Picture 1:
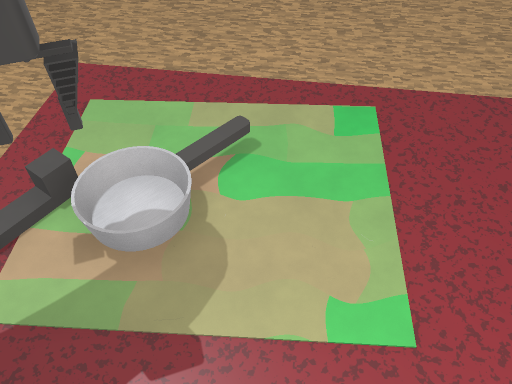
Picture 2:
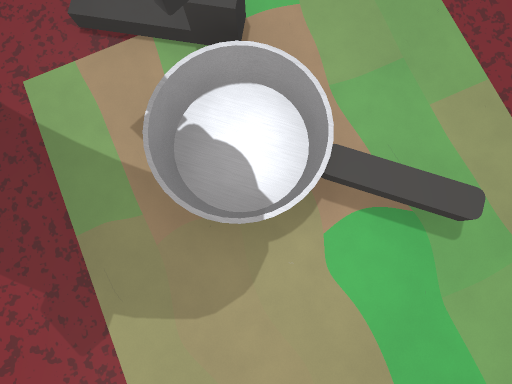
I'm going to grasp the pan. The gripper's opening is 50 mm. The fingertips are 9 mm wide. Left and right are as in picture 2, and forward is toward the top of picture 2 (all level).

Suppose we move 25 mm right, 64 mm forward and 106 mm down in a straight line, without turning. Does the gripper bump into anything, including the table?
Yes.
